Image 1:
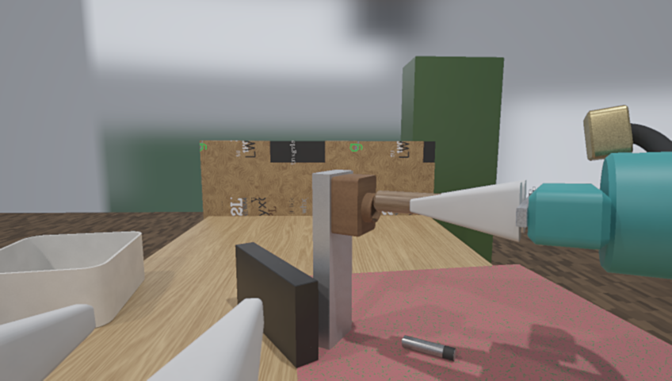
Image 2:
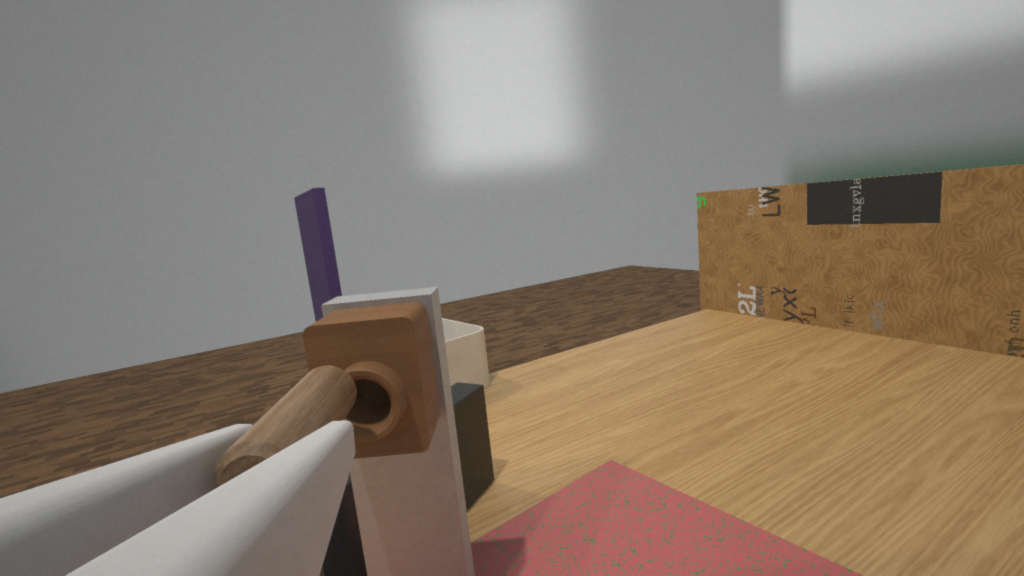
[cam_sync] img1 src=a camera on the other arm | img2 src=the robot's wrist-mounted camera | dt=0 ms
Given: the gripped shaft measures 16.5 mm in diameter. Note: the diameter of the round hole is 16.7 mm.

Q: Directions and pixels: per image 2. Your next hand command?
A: Swing the gripped shaft's tail end 4° to the left, pivoting on its leading end. Move the gripped shaft 8.5 mm to the right and 6.9 mm toward the bottom of the picture. Then push it straight in.
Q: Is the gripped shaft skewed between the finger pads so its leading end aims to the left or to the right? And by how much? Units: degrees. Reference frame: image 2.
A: 5° left
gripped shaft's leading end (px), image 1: (376,200)
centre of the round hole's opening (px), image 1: (376,208)
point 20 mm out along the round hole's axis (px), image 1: (399,210)
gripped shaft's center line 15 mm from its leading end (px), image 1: (394,201)
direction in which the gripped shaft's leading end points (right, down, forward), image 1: [-0.91, -0.05, 0.41]
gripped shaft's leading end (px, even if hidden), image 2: (330,389)
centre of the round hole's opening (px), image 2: (363,406)
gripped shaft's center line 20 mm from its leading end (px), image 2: (308,416)
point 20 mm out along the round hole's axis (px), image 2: (340,436)
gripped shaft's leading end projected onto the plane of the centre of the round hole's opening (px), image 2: (334,385)
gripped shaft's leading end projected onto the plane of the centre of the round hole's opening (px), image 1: (372,200)
